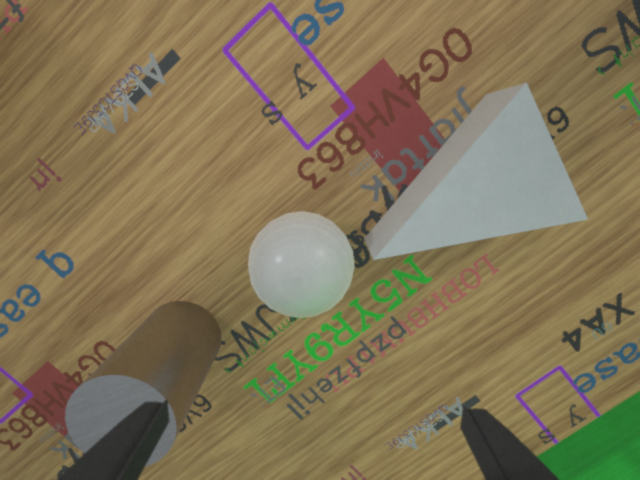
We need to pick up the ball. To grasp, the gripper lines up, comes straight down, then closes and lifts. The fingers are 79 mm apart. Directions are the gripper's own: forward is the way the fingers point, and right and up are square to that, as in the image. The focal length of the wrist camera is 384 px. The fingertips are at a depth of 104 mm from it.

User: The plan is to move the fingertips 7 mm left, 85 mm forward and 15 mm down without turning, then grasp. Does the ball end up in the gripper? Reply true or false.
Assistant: false

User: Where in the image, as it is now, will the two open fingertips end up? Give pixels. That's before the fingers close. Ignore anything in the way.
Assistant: [223, 320] and [382, 323]

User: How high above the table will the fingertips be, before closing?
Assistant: 35 mm
